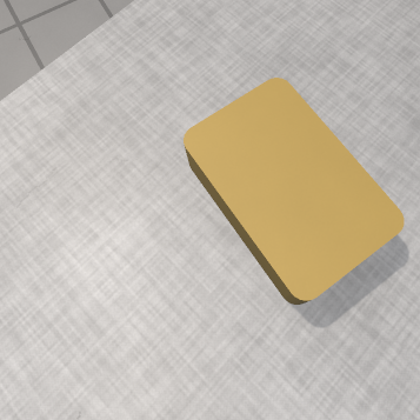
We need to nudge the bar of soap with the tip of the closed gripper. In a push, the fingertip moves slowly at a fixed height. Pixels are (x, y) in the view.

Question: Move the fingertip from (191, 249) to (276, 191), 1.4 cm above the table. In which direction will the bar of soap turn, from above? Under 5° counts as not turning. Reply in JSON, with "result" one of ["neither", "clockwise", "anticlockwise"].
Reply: {"result": "neither"}
